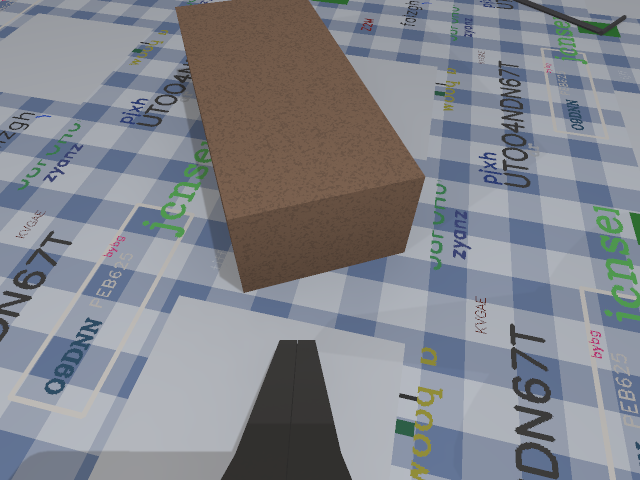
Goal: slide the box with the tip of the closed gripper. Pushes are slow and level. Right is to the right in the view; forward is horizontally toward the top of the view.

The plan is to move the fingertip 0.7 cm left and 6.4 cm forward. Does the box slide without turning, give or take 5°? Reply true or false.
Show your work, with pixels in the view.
The push goes from (297, 348) to (283, 190).
In the view, it goes mostly up.
The center of mass is at (278, 117). Projected to the push's height, it's at (279, 141).
The push's line passes through the center of mass.
Pushing up, through the center of mass, slides it with almost no turn.
Answer: true

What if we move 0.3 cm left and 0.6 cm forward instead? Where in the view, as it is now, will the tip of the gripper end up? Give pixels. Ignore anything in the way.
(287, 330)

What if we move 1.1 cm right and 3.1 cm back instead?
(338, 468)
